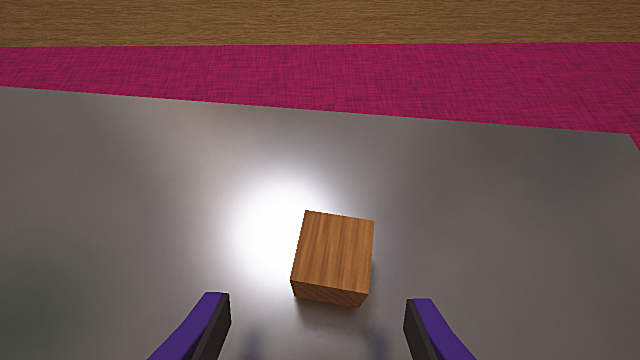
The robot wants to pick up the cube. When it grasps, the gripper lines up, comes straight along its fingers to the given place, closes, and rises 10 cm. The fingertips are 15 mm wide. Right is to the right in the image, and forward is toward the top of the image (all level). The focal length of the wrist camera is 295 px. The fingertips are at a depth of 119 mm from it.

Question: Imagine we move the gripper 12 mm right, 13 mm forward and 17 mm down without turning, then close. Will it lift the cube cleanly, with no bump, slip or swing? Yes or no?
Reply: Yes
